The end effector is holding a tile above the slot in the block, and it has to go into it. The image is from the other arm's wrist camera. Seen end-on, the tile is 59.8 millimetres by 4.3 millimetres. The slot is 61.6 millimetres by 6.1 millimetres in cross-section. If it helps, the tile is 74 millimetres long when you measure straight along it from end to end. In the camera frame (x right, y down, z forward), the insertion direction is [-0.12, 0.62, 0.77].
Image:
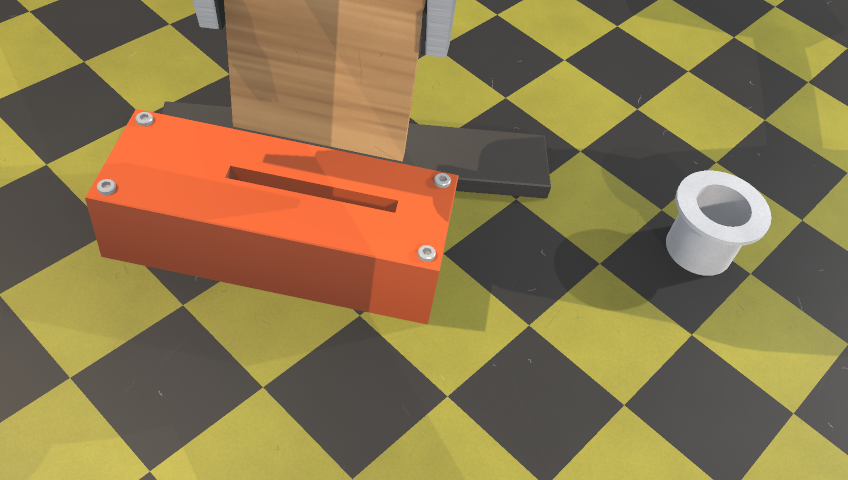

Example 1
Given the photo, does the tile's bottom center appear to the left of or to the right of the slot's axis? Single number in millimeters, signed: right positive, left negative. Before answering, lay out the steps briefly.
Bottom at (319, 140), slot at (312, 189)
Gap along the axis ≈ 16.7 mm
Pushed straight in, it lands at (318, 173)
Its miss has a component of 5.4 px right
Scale that way ≈ 2.81 px/mm
Offset = 5.4 / 2.81 = 1.9 mm
So: 1.9
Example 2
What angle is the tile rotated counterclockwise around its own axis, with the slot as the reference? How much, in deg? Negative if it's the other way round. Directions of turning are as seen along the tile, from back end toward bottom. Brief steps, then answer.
Across its bottom, its midline runs from (234, 122) to (403, 157)
Matched to the slot, that would run from (234, 122) to (403, 157)
So it's rolled about 0°
So: 0
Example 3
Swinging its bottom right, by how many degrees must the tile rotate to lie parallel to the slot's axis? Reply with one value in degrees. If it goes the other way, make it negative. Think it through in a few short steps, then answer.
Bottom at (319, 140)
50 mm back along its center line: (323, 21)
If it were straight, that would be at (323, 21)
The difference has a component of 0.0 px right
At about 3.34 px/mm, that's 0.0 / 3.34 = 0.0 mm
Its back end leans asin(0.0 / 50) = 0° that way
So: 0
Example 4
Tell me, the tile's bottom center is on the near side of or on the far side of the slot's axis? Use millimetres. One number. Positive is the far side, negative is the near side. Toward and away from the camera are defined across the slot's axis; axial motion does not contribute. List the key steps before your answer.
Bottom at (319, 140), slot at (312, 189)
Gap along the axis ≈ 16.7 mm
Pushed straight in, it lands at (318, 173)
Its miss has a component of 16.0 px to the far side
Scale that way ≈ 2.05 px/mm
Offset = 16.0 / 2.05 = 7.8 mm
So: 7.8
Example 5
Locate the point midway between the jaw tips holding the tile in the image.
(324, 33)
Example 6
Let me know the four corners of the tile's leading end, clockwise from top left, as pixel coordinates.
(236, 118), (404, 153), (402, 161), (233, 126)
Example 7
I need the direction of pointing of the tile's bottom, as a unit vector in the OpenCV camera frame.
[-0.12, 0.62, 0.77]
